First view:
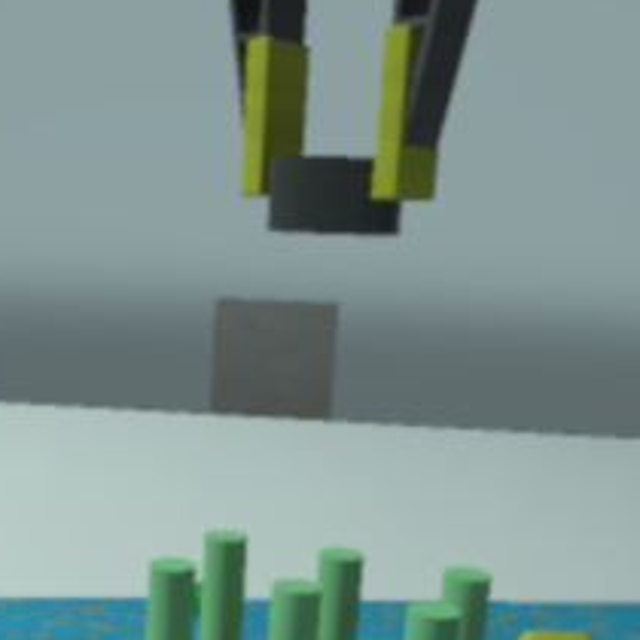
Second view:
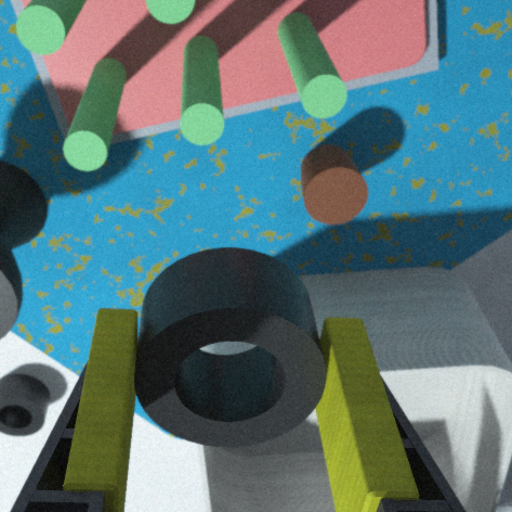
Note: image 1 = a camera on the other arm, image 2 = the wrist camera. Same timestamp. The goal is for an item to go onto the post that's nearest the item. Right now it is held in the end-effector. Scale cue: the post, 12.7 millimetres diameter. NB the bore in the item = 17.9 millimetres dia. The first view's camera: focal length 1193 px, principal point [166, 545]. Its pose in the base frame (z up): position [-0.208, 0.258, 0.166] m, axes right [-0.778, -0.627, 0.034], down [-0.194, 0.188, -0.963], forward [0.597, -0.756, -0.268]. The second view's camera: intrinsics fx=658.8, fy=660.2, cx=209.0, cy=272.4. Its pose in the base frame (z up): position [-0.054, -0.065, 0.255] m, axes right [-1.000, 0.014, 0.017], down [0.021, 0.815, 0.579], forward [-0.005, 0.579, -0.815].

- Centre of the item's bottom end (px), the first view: [332, 233]
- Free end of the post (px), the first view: [296, 585]
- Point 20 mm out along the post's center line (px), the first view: [302, 509]
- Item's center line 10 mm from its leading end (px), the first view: [336, 189]
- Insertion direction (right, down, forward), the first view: [-0.03, 0.96, 0.27]
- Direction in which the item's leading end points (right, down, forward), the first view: [-0.03, 0.96, 0.27]
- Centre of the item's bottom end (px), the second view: [226, 317]
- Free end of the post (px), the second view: [202, 124]
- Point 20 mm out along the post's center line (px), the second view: [202, 154]
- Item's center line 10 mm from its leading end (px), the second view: [228, 355]
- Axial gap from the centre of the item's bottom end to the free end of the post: 87 mm
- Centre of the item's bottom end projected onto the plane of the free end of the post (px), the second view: [215, 126]
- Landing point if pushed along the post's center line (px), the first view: [308, 589]

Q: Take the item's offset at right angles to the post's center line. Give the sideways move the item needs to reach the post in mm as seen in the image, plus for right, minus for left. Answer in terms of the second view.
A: -4 mm

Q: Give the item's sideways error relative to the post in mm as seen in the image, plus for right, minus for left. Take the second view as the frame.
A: +4 mm
